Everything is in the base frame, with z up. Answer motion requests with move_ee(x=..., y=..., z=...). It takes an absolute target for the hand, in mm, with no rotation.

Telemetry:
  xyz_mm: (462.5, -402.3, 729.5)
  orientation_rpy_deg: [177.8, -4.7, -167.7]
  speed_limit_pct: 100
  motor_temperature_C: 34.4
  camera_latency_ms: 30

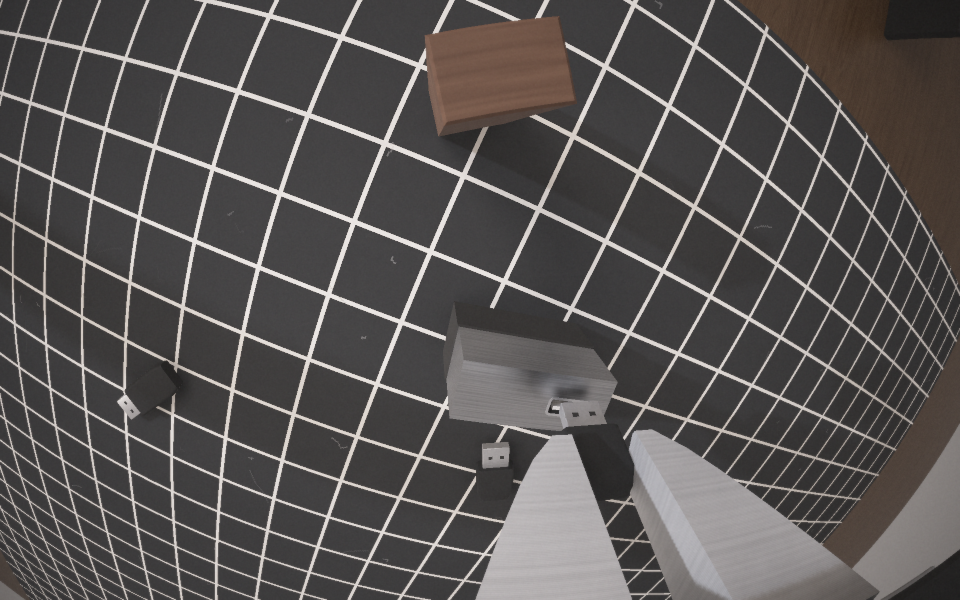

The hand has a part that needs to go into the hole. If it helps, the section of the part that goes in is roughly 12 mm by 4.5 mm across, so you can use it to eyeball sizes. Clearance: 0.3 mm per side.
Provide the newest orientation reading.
[177.8, -4.7, -167.7]
